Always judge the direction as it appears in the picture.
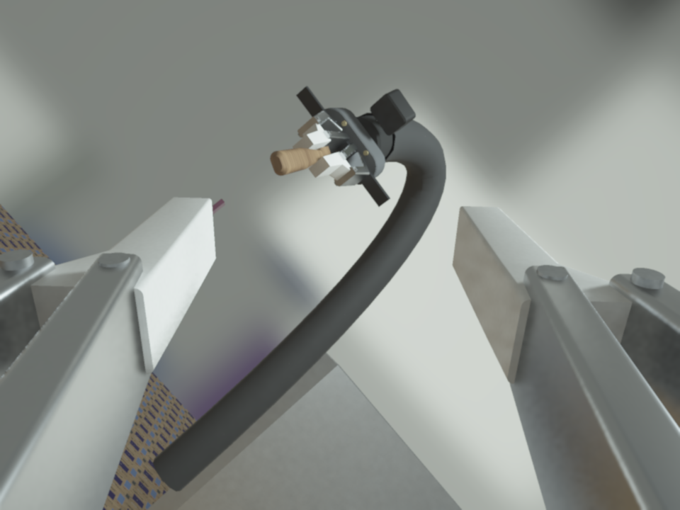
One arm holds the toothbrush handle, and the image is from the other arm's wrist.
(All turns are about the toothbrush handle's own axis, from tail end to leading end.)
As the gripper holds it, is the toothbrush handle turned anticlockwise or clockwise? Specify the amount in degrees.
18° clockwise

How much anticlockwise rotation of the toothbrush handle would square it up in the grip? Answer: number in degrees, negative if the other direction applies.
18
